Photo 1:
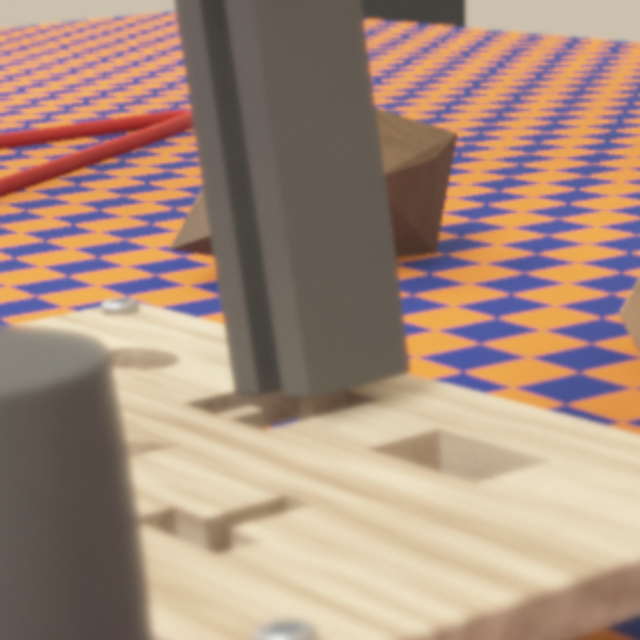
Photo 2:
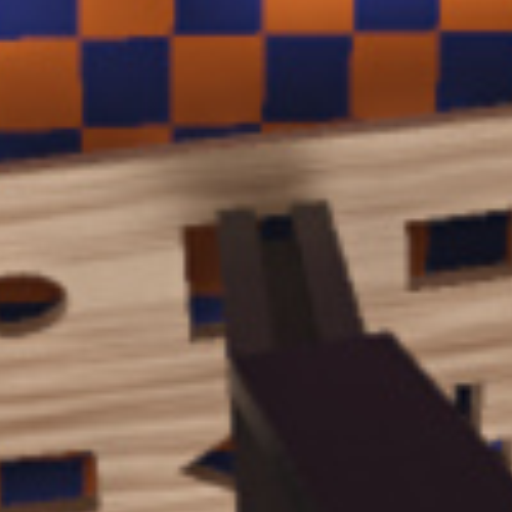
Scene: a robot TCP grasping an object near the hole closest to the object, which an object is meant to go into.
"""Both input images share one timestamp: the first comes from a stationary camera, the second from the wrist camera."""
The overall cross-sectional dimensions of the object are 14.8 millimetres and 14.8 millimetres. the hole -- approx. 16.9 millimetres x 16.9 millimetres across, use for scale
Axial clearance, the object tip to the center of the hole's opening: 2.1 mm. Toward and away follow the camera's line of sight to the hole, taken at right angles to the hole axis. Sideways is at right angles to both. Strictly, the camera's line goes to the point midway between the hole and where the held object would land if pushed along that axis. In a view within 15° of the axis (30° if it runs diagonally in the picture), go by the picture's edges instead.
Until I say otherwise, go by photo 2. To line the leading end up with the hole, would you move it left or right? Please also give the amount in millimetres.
4.7 mm left
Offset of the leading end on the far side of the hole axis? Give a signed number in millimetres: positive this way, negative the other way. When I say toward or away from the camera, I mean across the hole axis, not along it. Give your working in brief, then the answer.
Photo 2: leading end at (275, 256), hole at (247, 277)
Photo 1: leading end at (322, 384), hole at (281, 401)
Let g be the gap along the axis, d the offset away from photo 2's camera, and s the offset to the right in photo 2
s ≈ 4.7 mm
In photo 2 it looks -0.8 mm out along the axis: 0.4 g + 0.92 d - 0.03 s = -0.8
In photo 1 it looks 1.8 mm out along the axis: 0.96 g - 0.22 d - 0.14 s = 1.8
Solving: g = 2.2 mm, d = -1.7 mm
So: -1.7
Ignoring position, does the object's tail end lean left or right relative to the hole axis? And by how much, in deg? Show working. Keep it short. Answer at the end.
Leading end at (275, 256)
20 mm back along its center line: (285, 315)
If it were straight, that would be at (308, 312)
The difference has a component of 21.0 px left
At about 8.26 px/mm, that's 21.0 / 8.26 = 2.5 mm
Its tail end leans asin(2.5 / 20) = 7° that way, so its leading end points right
So: 7 degrees left
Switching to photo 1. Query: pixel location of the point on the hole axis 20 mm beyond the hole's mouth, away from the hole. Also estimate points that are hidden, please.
(270, 233)
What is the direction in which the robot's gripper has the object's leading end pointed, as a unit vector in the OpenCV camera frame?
[0.14, 0.97, 0.21]
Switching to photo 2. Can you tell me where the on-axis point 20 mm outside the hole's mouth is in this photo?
(276, 335)
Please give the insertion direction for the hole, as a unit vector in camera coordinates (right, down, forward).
[-0.06, -0.27, 0.96]
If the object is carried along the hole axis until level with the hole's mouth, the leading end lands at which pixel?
(272, 251)
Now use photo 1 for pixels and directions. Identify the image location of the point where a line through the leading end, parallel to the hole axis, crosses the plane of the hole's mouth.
(323, 401)
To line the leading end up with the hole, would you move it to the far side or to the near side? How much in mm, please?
1.0 mm to the far side
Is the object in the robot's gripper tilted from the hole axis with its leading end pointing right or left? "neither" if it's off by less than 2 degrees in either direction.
right
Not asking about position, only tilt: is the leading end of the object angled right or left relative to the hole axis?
right
